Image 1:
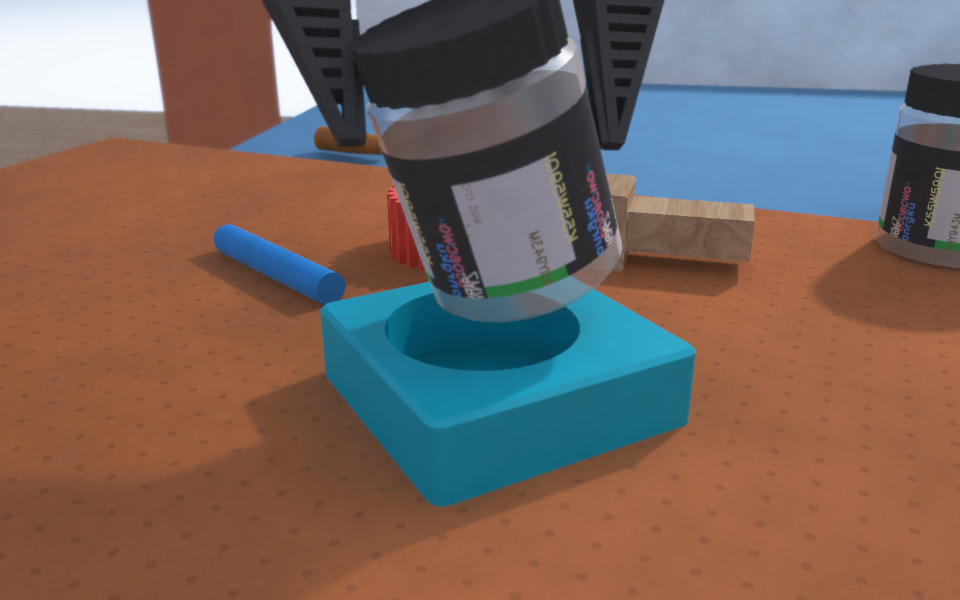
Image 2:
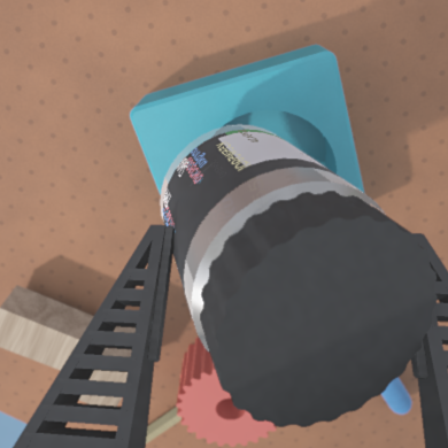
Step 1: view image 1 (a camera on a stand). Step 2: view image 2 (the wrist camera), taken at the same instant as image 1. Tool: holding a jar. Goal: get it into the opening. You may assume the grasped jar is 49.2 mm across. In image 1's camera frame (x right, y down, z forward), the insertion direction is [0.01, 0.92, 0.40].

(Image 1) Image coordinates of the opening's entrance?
(482, 324)
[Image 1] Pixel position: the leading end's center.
(528, 271)
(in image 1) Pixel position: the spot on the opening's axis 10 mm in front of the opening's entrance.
(482, 288)
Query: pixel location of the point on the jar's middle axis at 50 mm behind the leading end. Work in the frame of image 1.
(472, 85)
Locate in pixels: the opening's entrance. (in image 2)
(267, 177)
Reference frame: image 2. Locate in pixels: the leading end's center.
(233, 195)
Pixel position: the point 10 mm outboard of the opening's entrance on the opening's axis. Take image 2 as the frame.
(269, 189)
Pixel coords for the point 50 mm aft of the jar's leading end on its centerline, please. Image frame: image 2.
(296, 279)
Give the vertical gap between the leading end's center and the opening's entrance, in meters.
0.0135 m
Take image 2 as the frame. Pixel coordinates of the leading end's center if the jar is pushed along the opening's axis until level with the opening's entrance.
(233, 178)
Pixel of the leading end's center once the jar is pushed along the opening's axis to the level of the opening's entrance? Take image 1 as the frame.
(527, 319)
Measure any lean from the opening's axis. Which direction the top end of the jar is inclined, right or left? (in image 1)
It is inclined to the left.
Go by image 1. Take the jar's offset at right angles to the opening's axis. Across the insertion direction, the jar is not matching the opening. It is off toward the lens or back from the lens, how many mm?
Back from the lens, 3.6 mm.
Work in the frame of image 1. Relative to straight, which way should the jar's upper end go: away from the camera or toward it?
Its upper end should go away from the camera.
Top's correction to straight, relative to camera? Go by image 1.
7° away from the camera.
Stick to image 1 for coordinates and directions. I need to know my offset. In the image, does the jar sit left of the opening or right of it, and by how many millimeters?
Right of it, 11.7 mm
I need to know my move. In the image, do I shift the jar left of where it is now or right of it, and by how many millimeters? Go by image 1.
Left of it, 11.7 mm
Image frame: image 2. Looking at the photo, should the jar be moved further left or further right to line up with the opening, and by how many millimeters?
Further right, 12.2 mm
